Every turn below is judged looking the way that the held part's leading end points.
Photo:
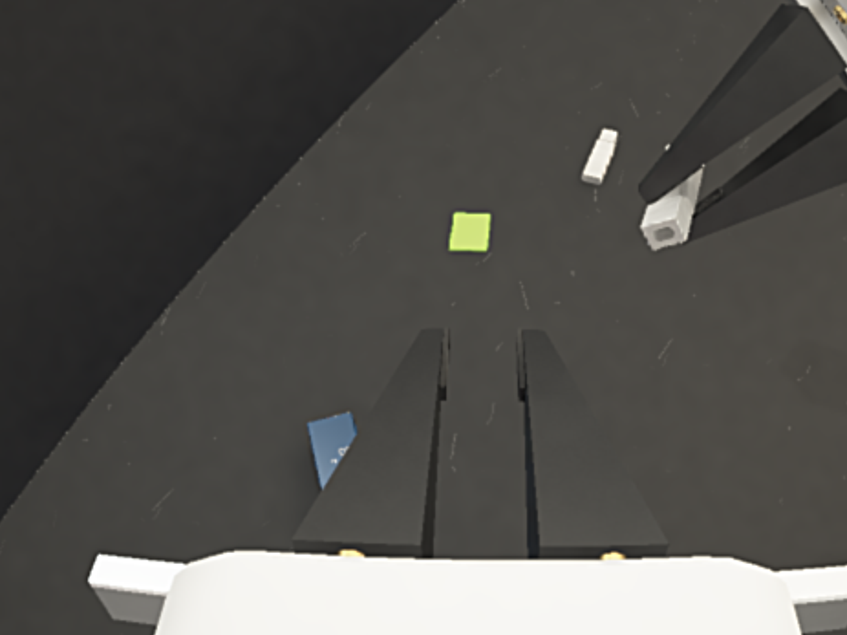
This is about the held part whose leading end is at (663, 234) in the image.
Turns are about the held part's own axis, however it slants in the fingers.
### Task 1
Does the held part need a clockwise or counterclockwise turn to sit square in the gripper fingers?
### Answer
Clockwise

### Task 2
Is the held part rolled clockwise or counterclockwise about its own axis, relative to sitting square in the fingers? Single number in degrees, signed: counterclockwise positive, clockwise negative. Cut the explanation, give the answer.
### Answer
14
